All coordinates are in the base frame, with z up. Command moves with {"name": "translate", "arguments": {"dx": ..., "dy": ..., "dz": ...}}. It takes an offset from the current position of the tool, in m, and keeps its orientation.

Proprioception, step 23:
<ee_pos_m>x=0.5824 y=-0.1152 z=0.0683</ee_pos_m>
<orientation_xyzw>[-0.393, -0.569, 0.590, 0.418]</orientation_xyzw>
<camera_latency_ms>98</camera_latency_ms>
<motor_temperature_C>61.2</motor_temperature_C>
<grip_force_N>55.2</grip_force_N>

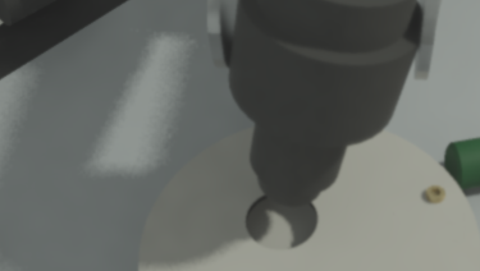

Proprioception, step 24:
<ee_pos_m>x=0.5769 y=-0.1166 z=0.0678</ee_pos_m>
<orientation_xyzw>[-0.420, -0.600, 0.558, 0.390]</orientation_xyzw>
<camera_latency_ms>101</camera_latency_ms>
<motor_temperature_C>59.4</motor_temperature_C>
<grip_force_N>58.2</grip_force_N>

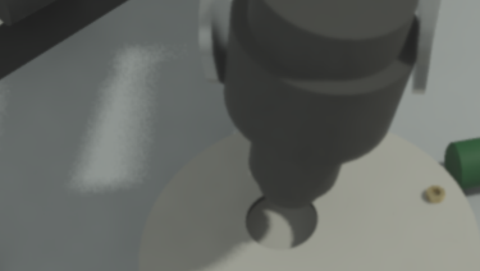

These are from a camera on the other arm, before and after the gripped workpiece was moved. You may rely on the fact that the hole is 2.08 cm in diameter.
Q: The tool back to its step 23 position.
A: {"name": "translate", "arguments": {"dx": 0.0055, "dy": 0.0014, "dz": 0.0005}}
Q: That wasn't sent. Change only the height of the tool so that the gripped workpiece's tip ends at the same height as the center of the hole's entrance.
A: {"name": "translate", "arguments": {"dx": 0.0000, "dy": 0.0000, "dz": -0.0093}}
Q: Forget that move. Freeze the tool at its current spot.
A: {"name": "translate", "arguments": {"dx": 0.0000, "dy": 0.0000, "dz": 0.0000}}
